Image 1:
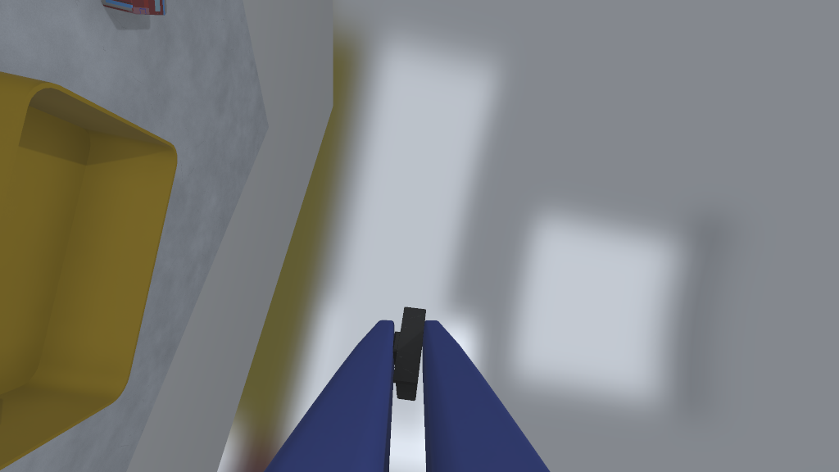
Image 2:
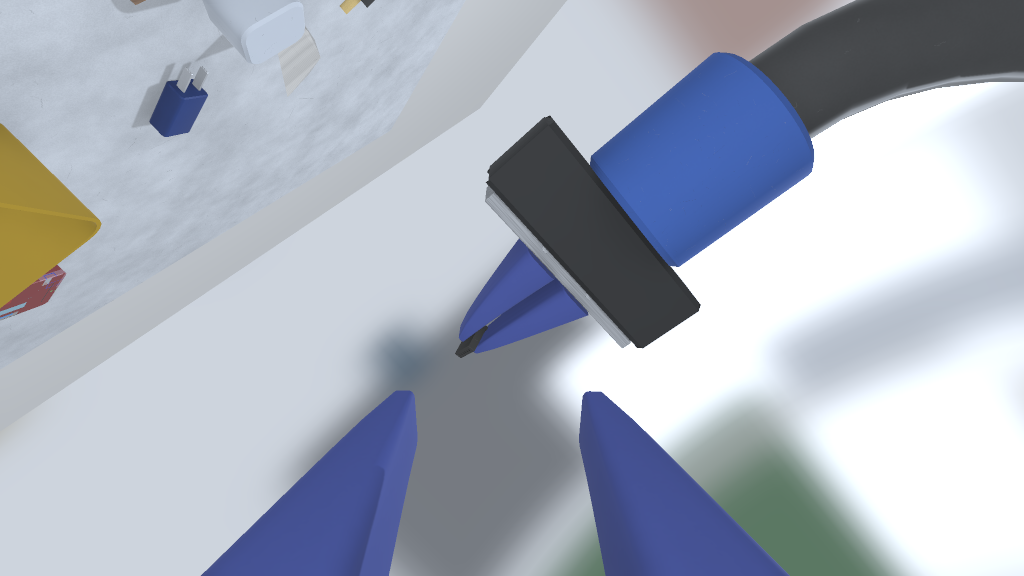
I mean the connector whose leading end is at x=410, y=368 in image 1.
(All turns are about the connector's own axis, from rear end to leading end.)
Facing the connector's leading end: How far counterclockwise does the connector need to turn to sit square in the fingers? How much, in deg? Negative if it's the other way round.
-7.4
